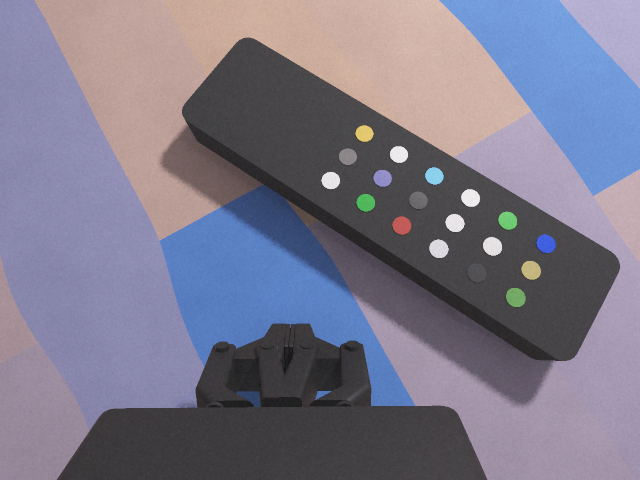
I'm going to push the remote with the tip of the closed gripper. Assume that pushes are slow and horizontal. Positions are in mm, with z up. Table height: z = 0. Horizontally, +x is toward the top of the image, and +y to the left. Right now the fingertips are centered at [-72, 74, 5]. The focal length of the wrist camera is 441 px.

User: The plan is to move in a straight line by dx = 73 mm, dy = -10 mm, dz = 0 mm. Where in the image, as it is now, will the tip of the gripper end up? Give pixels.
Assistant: [318, 160]

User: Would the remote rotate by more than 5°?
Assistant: Yes.
